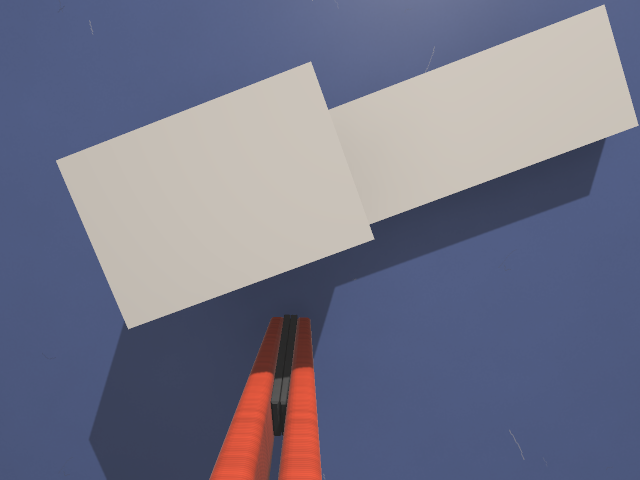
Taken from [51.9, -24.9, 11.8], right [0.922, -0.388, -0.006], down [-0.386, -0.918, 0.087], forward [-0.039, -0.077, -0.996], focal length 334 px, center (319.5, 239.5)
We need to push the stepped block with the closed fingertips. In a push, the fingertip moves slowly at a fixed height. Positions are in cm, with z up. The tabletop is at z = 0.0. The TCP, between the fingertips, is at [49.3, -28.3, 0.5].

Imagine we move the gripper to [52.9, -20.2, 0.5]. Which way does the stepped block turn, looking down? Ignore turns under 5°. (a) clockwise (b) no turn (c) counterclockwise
a

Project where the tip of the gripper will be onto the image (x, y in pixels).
[292, 63]

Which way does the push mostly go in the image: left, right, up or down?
up

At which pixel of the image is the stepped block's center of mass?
[314, 178]
